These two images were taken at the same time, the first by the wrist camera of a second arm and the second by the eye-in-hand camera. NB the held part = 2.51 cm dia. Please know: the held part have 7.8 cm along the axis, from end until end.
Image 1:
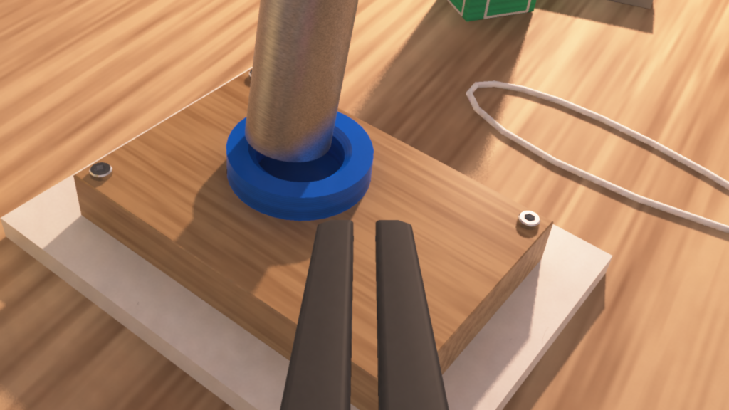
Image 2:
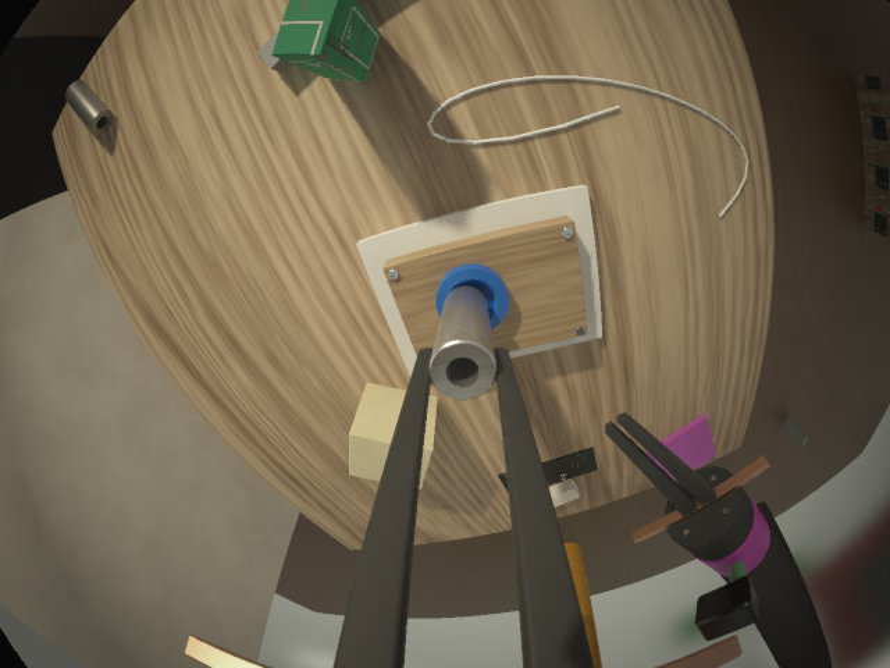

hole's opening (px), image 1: (300, 147)
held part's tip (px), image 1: (288, 136)
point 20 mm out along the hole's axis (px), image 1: (302, 91)
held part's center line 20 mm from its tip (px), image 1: (297, 76)
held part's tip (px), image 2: (465, 307)
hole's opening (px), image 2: (472, 303)
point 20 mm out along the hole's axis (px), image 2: (473, 319)
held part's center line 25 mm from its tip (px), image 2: (464, 322)
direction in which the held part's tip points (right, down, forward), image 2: [0.02, -0.40, 0.92]
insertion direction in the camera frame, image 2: [0.00, -0.53, 0.85]
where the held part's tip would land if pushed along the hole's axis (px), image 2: (465, 305)
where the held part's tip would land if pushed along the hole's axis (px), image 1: (288, 142)

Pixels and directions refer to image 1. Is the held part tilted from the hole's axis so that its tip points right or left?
left

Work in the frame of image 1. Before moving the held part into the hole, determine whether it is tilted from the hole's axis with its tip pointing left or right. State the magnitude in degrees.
6° left

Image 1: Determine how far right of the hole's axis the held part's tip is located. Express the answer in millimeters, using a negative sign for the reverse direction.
-3.6

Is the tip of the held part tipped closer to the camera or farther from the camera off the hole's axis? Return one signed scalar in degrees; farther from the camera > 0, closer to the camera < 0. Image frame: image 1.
-6

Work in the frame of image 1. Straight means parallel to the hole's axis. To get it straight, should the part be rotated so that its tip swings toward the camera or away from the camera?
Away from the camera

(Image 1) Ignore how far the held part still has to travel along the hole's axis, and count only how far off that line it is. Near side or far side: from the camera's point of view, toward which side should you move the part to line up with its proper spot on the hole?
Near side

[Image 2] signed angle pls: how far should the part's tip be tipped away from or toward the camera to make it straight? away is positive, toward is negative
-8°

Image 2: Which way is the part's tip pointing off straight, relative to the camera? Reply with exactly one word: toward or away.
away
